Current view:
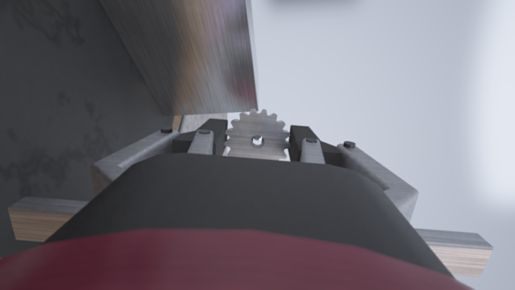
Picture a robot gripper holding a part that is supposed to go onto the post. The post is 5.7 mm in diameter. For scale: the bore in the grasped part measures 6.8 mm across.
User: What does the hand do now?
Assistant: It's lined up and straight, so guide it straight on.
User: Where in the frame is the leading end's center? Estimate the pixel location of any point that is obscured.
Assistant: (257, 138)
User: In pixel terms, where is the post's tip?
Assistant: (257, 135)
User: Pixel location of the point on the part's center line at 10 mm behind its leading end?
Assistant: (257, 140)
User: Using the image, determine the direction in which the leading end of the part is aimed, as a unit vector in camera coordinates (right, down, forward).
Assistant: [0.01, -0.14, 0.99]
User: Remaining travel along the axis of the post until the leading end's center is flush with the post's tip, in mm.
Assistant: Hard to tell from nearly end-on: probably 7 to 24 mm. A side view would help.
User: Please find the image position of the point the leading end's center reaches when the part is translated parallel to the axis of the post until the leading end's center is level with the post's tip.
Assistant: (258, 136)
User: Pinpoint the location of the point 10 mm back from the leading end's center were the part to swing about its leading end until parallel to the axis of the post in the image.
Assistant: (257, 140)
